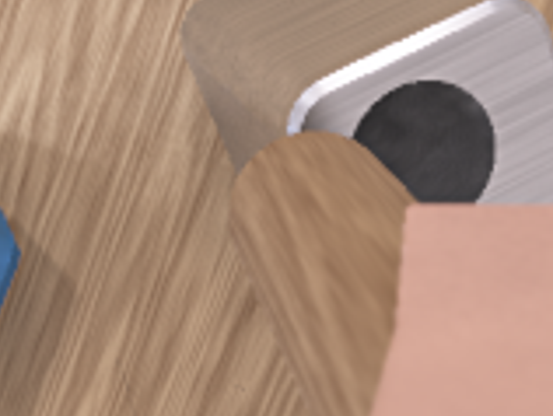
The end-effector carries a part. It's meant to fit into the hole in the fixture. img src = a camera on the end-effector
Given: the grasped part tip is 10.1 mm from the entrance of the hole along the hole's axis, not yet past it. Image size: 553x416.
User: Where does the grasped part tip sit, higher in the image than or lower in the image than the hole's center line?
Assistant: Lower
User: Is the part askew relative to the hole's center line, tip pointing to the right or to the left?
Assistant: Right
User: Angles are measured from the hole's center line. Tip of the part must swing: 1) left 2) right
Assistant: 1
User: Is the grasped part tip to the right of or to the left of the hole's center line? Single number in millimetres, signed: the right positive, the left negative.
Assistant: -22.3
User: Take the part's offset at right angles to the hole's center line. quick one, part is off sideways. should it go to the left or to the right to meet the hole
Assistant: to the right
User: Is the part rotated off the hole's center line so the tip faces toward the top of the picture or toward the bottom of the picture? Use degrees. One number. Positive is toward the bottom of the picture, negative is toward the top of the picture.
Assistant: 4
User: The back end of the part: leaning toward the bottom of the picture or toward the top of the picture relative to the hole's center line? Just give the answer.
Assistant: Up
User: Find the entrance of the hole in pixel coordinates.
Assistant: (422, 158)
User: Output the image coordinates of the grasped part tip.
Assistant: (310, 210)
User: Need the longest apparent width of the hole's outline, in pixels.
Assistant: 160
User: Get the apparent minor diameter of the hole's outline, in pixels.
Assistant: 141
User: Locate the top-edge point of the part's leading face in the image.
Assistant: (307, 141)
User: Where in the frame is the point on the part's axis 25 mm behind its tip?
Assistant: (341, 257)
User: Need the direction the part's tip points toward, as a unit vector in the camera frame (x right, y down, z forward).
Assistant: [-0.26, -0.30, 0.92]
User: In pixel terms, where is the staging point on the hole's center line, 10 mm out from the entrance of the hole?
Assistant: (446, 176)
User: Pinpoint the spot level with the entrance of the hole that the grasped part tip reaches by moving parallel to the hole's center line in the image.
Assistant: (290, 190)
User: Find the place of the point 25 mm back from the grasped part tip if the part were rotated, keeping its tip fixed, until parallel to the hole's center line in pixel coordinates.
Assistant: (367, 266)
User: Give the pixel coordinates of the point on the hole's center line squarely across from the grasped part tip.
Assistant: (446, 176)
